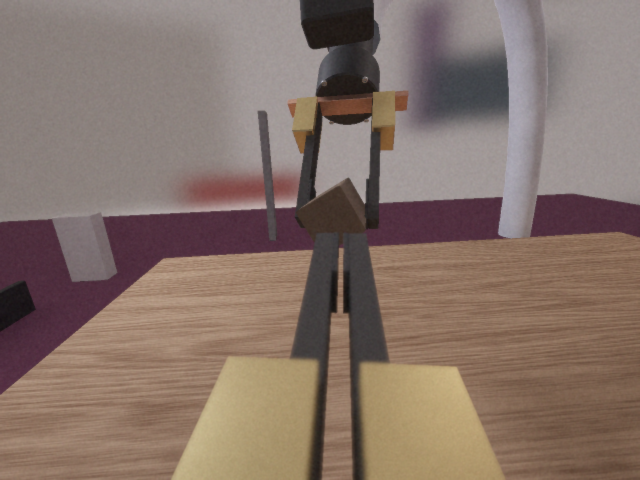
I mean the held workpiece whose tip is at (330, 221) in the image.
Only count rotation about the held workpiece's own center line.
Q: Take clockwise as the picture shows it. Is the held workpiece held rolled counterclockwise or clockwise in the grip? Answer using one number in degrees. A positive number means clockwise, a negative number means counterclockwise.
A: -30
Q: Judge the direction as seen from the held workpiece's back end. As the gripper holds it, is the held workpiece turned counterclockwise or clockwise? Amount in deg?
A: clockwise, 30 degrees
